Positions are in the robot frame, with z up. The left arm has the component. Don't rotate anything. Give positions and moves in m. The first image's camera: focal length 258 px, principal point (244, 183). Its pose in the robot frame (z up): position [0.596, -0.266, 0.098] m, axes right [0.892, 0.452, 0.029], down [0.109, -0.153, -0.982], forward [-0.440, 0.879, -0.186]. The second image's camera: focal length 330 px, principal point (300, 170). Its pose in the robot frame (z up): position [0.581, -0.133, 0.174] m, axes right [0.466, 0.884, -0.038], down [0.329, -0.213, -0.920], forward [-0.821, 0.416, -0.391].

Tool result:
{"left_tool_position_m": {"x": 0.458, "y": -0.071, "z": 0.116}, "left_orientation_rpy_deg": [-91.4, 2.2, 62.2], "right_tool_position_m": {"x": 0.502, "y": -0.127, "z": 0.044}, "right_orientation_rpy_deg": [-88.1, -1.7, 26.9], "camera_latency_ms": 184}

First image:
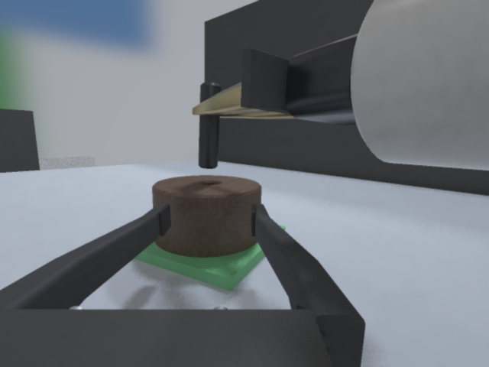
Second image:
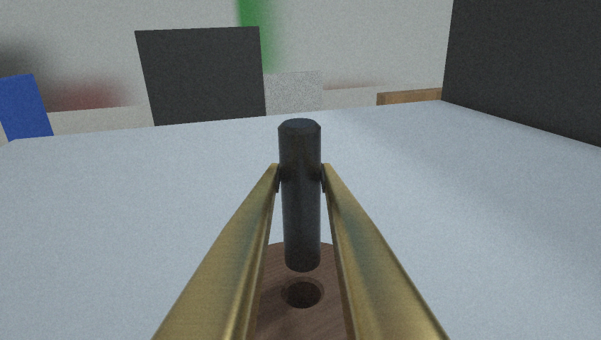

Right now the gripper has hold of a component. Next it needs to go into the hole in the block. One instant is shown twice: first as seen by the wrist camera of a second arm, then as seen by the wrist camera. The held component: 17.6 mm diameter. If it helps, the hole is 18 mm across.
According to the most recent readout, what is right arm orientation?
[-88.1, -1.7, 26.9]

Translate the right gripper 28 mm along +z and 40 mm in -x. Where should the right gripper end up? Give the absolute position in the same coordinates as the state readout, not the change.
{"x": 0.462, "y": -0.127, "z": 0.072}
